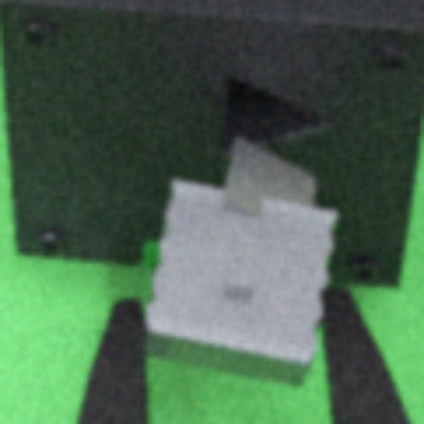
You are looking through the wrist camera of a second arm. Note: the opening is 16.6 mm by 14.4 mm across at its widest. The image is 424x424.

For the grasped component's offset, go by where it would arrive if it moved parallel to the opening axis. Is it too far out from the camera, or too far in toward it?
Too far out from the camera, 5.8 mm.
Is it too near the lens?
No
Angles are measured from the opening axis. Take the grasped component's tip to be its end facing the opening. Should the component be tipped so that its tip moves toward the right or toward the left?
Its tip should move toward the left.
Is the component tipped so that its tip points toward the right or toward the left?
Its tip points toward the right.
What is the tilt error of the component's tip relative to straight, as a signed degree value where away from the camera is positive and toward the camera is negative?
-6°
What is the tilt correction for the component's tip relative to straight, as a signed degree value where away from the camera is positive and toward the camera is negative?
+6°
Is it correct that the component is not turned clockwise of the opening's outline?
No
